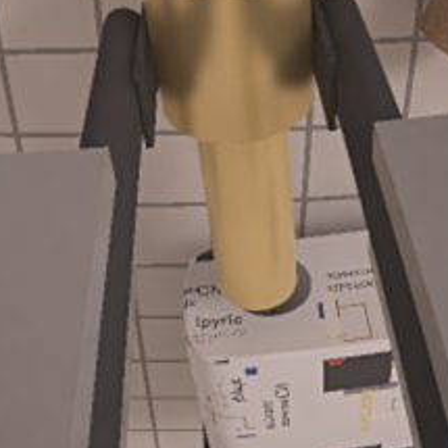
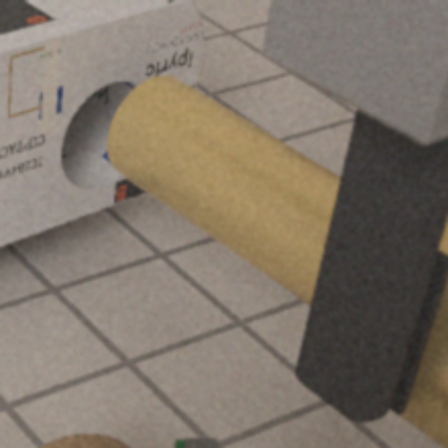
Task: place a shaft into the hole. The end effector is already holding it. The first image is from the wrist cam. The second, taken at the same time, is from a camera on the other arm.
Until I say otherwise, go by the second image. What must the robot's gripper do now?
Move the shaft 5.7 mm down in the image. Then slide it straight in.

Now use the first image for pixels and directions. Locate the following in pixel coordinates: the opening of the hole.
(270, 284)

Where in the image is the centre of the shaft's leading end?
(257, 280)

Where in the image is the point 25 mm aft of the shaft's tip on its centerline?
(250, 210)

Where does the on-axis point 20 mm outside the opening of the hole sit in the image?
(266, 233)

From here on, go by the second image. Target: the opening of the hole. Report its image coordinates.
(106, 136)

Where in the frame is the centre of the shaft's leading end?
(148, 126)

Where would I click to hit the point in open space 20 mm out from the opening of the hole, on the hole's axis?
(175, 183)

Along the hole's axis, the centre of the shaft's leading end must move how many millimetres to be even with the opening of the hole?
7.8 mm

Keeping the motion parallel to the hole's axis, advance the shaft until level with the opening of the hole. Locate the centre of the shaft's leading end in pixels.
(122, 109)

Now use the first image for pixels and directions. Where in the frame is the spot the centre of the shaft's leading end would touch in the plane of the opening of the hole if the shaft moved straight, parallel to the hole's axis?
(259, 299)
